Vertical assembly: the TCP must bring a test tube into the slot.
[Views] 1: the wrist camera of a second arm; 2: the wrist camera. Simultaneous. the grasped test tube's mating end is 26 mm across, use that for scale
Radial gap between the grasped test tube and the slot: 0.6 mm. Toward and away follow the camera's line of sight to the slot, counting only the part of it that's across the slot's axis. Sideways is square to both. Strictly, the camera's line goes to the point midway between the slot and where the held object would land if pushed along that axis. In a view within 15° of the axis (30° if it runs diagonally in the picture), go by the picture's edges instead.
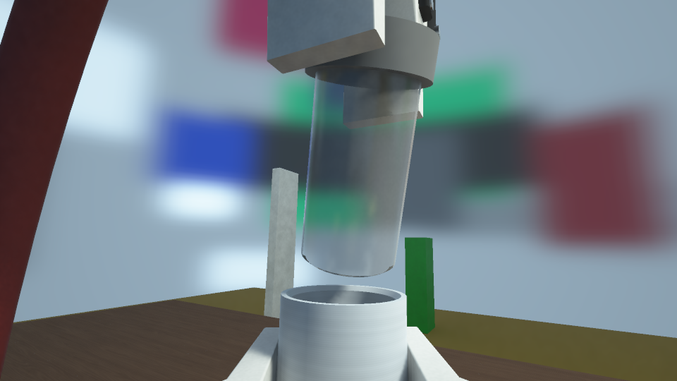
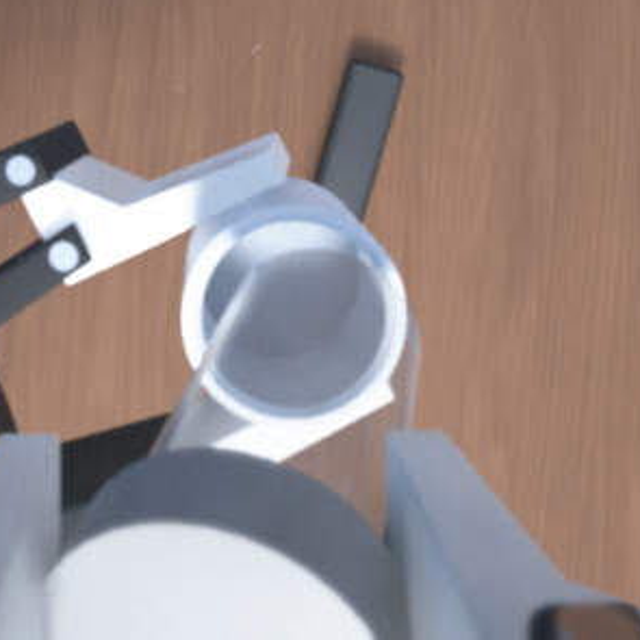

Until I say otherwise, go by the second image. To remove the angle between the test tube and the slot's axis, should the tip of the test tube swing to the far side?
yes
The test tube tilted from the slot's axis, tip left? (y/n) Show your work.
Tip at (323, 334)
30 mm back along its center line: (276, 478)
If it were straight, that would be at (359, 420)
The difference has a component of 98.8 px left
At about 9.58 px/mm, that's 98.8 / 9.58 = 10.3 mm
Its back end leans asin(10.3 / 30) = 20° that way, so its tip points right
Answer: no
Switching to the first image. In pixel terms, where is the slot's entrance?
(343, 293)
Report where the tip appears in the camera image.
(347, 257)
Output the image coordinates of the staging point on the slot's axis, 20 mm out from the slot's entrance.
(344, 216)
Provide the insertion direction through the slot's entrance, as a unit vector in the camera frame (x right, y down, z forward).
[-0.02, 0.99, -0.16]
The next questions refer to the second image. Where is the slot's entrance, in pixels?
(294, 317)
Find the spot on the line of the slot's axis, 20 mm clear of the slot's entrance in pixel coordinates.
(310, 363)
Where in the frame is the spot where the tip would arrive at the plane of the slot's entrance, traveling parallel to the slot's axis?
(315, 315)
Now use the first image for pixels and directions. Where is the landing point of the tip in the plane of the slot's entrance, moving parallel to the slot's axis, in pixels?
(347, 291)
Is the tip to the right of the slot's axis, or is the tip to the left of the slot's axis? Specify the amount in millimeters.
1.0 mm right
